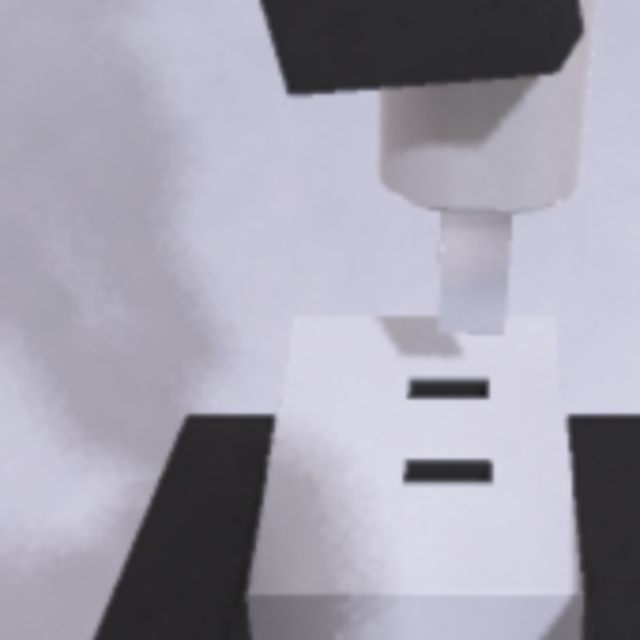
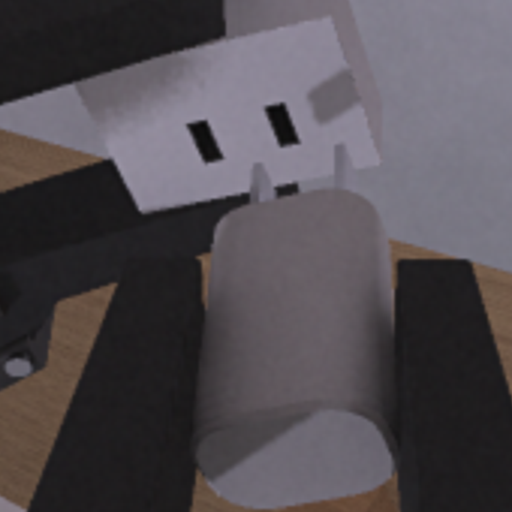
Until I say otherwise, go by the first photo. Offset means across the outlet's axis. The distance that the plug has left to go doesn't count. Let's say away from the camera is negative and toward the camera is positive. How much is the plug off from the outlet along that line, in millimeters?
-10 mm

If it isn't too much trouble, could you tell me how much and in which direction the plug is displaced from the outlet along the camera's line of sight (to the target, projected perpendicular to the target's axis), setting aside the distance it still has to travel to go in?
10 mm away from the camera

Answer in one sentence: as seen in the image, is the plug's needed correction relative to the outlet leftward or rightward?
Its needed correction is leftward.

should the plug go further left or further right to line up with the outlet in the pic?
further left

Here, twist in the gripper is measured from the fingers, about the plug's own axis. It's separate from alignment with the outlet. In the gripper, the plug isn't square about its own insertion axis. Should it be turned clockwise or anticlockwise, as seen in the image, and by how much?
clockwise, 17°

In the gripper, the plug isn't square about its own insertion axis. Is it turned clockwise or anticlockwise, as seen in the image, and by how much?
anticlockwise, 17°

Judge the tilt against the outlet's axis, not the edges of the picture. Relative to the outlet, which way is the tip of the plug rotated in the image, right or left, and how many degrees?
Left, 2 degrees
